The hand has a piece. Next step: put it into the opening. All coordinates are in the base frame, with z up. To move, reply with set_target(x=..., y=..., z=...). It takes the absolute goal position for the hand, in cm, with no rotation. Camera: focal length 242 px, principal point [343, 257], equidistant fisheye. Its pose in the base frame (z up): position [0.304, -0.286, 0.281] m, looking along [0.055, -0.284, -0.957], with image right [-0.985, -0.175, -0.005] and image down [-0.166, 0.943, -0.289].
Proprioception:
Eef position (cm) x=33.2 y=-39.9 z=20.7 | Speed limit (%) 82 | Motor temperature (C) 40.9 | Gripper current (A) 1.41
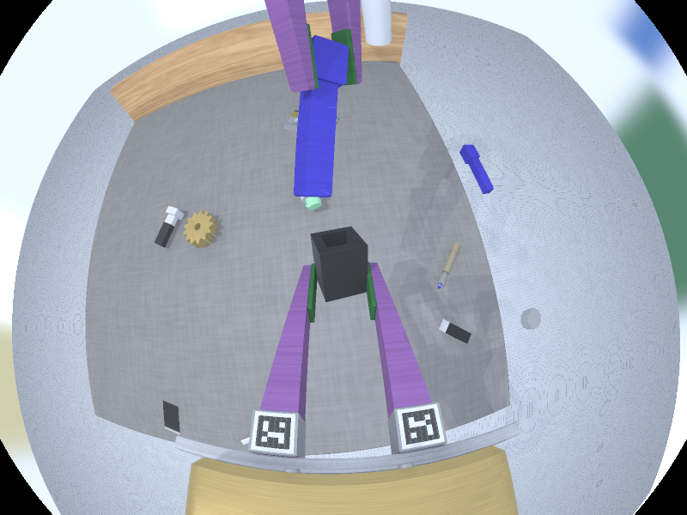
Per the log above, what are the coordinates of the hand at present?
x=33.2 y=-39.9 z=20.7
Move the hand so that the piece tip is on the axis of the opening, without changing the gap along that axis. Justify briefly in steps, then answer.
Now at x=33.2 y=-39.9 z=20.7
Move by x=-1.1 y=-0.2 z=0.1
x: 33.2 - 1.1 = 32.1
y: -39.9 - 0.2 = -40.1
z: 20.7 + 0.1 = 20.8
=> set_target(x=32.1, y=-40.1, z=20.8)
